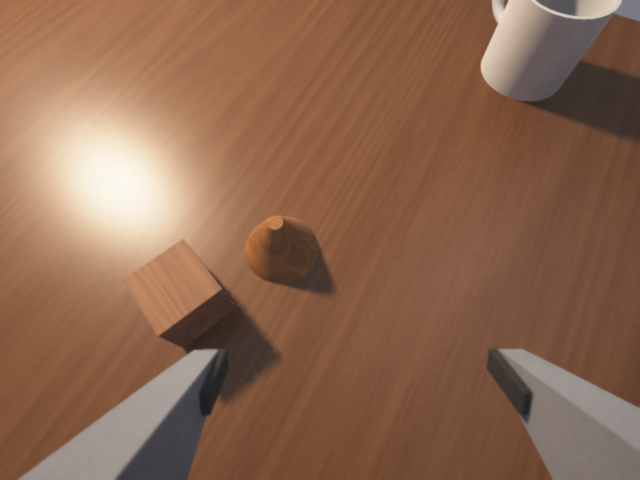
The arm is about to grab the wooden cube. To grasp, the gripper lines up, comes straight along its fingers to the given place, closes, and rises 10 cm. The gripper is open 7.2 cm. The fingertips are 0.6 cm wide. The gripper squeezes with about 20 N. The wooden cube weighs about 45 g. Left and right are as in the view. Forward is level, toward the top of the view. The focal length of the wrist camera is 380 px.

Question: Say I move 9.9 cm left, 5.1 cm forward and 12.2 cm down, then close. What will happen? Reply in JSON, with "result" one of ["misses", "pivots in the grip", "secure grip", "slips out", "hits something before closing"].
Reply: {"result": "secure grip"}
